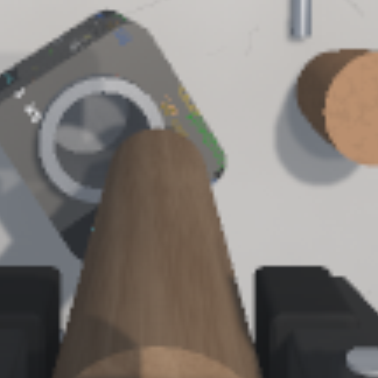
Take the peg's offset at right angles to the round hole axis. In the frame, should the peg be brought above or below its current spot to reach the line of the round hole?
Above

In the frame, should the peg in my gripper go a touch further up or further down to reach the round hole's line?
up

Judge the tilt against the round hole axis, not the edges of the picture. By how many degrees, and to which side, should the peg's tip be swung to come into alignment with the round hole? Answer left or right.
11 degrees, left

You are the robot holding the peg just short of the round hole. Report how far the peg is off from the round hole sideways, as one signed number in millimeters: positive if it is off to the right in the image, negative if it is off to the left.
+12 mm

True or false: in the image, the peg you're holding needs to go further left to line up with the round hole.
True

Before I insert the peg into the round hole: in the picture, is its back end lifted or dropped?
Lifted

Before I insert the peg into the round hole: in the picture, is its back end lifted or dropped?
Lifted
